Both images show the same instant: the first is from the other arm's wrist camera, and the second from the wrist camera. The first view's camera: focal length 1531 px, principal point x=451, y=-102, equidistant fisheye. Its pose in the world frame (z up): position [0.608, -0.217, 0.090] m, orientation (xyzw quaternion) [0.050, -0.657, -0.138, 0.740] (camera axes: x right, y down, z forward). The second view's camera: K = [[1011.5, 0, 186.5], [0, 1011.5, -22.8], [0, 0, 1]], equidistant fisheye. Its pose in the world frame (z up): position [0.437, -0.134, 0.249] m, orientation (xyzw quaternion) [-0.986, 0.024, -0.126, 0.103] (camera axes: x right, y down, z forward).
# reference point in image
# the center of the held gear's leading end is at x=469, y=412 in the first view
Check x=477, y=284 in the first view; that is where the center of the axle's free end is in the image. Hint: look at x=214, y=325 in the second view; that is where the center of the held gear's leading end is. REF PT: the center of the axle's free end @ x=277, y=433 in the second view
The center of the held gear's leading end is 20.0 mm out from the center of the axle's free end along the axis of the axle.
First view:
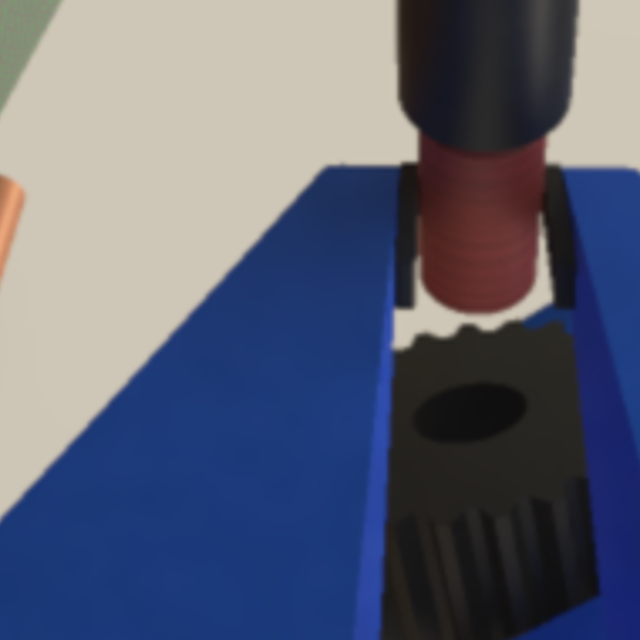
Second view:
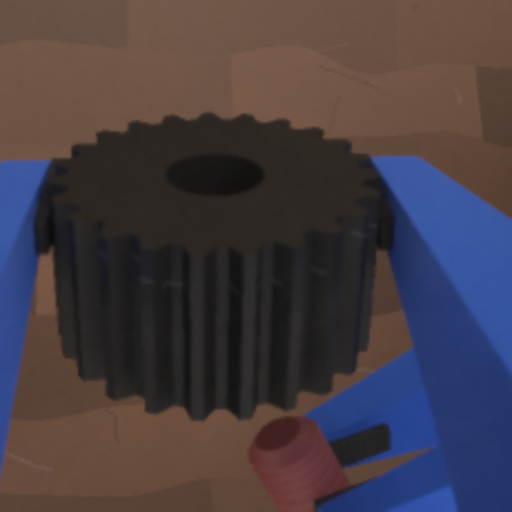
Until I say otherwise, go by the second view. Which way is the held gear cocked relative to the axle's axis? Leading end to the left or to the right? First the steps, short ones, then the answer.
Leading end at x=214, y=325
20 mm back along its center line: x=214, y=185
If it were straight, that would be at x=143, y=198
The difference has a component of 68.8 px to the right
At about 8.4 px/mm, that's 68.8 / 8.4 = 8.2 mm
Its tail end leans asin(8.2 / 20) = 24° that way, so its leading end points to the left
Answer: Left
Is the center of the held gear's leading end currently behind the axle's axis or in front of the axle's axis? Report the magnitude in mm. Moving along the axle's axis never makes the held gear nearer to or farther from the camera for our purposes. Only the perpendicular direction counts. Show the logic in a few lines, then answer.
The second view: leading end at x=214, y=325, axle at x=277, y=433
The first view: leading end at x=469, y=412, axle at x=477, y=284
Let g be the gap along the axis, d the offset away from the second view's camera, and s the offset to the right in the second view
s ≈ -0.1 mm
In the second view it looks 16.1 mm out along the axis: 0.8 g + 0.6 d = 16.1
In the first view it looks -0.3 mm across the axis (right is positive): -0.98 d + 0.19 s = -0.3
Solving: g = 19.9 mm, d = 0.3 mm
Answer: Behind, 0.3 mm
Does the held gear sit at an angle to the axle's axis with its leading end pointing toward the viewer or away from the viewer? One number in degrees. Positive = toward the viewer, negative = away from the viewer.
-8
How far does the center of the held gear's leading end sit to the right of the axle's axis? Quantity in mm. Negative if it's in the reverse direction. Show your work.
Leading end at x=214, y=325, axle at x=277, y=433
Gap along the axis ≈ 20.0 mm
Pushed straight on, it lands at x=276, y=433
Its miss has a component of 0.8 px to the left
Scale that way ≈ 7.38 px/mm
Offset = 0.8 / 7.38 = 0.1 mm
Answer: -0.1
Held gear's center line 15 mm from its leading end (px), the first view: x=492, y=530
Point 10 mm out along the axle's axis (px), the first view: x=474, y=352
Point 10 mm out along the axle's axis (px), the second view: x=247, y=381
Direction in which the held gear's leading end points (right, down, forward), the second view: [0.01, 0.97, 0.24]
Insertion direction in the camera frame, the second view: [0.43, 0.88, 0.20]
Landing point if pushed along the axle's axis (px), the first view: x=474, y=284
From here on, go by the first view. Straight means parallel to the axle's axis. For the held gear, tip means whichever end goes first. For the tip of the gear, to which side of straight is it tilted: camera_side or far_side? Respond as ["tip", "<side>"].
["tip", "far_side"]
